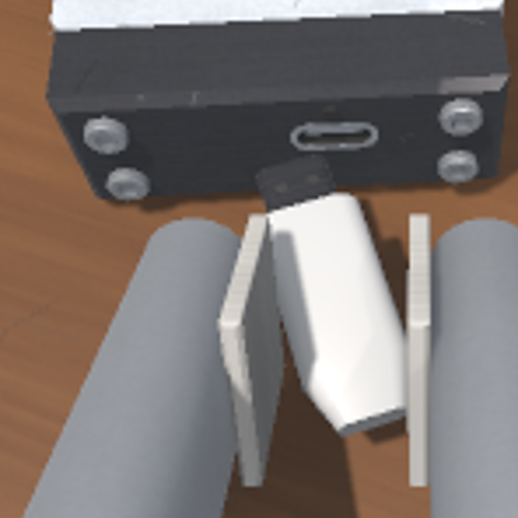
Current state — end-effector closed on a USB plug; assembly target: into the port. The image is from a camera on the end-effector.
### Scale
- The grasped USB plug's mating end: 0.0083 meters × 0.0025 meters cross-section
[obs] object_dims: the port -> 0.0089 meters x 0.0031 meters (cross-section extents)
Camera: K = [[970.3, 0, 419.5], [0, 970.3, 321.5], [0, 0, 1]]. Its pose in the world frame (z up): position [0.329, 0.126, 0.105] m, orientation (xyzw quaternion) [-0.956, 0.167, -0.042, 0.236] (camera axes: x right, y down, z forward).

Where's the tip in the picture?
(290, 165)
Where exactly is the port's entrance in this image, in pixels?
(334, 136)
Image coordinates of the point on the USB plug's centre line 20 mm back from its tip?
(339, 316)
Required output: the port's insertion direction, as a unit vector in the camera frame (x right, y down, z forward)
[-0.07, -0.88, 0.46]
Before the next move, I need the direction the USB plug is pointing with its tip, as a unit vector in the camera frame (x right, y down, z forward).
[-0.32, -0.88, 0.36]
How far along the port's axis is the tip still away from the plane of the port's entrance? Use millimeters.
4 mm
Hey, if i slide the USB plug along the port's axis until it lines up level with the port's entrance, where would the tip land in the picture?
(289, 137)
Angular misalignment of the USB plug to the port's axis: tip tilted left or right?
left
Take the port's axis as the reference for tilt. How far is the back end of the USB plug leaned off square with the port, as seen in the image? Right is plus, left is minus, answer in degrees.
15°
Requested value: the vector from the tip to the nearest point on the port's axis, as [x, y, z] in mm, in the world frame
[5.0, -1.5, -0.2]
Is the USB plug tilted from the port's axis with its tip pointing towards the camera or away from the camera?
towards
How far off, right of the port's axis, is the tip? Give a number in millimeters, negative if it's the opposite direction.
-5
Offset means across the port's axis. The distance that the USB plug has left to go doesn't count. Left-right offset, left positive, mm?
5 mm
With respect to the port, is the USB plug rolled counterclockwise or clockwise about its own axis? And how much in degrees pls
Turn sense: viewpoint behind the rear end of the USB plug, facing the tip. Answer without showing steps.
0°
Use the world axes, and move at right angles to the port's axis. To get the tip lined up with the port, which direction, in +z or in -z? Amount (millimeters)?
0 mm
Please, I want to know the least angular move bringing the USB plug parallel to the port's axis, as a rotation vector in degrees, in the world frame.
[-5, 1, -15]
